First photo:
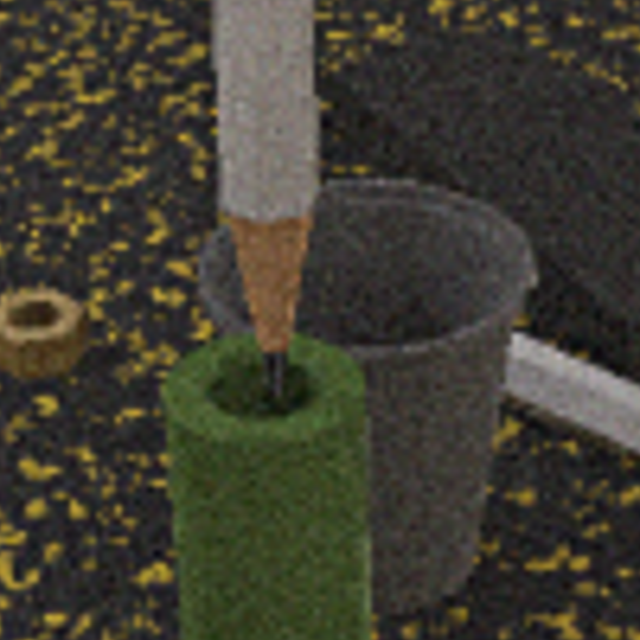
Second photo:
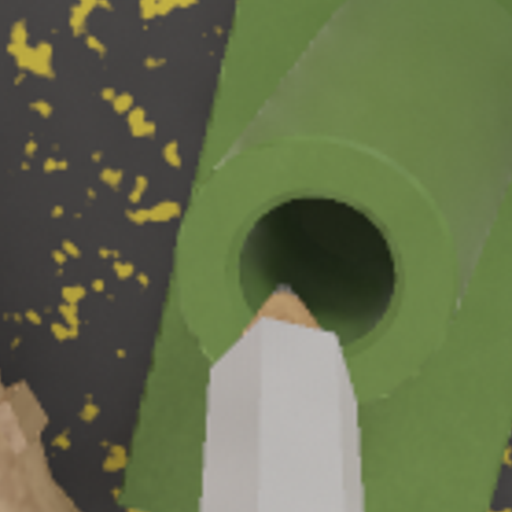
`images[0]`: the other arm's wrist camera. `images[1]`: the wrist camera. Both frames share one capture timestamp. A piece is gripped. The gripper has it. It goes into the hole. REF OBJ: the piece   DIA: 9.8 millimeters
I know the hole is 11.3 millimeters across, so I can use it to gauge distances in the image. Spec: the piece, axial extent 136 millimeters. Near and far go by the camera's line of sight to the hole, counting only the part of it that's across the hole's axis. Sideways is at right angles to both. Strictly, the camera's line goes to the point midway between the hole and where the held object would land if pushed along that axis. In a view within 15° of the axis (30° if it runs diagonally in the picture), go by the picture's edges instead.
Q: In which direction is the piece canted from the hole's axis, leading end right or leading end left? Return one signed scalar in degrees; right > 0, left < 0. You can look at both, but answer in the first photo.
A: -1

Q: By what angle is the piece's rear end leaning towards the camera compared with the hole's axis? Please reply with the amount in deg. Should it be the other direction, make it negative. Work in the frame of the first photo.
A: -10

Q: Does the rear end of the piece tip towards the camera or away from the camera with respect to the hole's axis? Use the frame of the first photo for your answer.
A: Away

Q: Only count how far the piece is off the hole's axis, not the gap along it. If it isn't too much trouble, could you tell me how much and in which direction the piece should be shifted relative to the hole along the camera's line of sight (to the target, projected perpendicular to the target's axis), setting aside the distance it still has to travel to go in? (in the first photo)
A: 2 mm away from the camera
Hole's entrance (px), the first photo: (263, 383)
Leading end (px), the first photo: (275, 393)
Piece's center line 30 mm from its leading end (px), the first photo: (266, 108)
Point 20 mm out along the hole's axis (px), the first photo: (254, 212)
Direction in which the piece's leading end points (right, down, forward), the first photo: [0.02, 0.91, 0.41]
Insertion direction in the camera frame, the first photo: [0.03, 0.83, 0.55]
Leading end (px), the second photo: (283, 291)
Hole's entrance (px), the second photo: (314, 276)
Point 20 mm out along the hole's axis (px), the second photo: (265, 362)
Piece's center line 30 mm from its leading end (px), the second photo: (283, 437)
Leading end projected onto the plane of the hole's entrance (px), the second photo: (284, 290)
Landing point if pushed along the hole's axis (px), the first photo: (275, 395)
